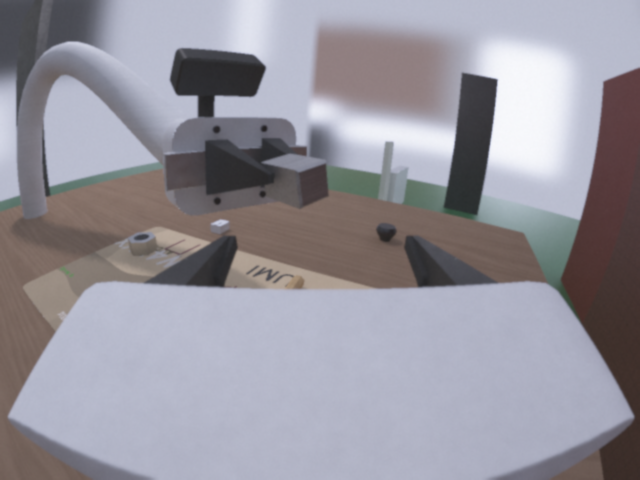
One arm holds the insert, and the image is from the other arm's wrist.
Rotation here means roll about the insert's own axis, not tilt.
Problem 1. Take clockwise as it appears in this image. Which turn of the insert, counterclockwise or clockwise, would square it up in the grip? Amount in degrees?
Clockwise, 11°
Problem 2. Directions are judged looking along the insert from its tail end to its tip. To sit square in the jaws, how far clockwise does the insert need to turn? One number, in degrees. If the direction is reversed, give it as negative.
-11
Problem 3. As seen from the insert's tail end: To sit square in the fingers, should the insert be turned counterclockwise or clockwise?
Counterclockwise
